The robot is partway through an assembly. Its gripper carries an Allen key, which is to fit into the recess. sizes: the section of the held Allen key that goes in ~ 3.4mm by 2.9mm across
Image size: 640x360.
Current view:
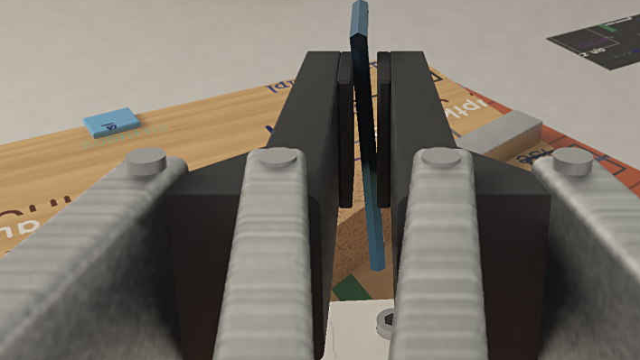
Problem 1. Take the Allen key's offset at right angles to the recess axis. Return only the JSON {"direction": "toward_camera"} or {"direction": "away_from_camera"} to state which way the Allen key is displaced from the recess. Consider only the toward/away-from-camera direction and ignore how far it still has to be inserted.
{"direction": "away_from_camera"}
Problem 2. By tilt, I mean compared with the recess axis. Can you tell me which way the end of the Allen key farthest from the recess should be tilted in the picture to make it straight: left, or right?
Right
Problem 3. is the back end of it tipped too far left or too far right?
left
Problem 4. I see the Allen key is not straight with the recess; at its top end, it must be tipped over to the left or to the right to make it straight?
It must be tipped to the right.
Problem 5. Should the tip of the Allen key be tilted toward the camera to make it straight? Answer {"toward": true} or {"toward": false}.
{"toward": false}
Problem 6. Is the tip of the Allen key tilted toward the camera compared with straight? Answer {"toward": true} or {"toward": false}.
{"toward": true}
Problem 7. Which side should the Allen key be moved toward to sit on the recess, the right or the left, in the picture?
right
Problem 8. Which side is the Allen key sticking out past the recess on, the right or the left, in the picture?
left
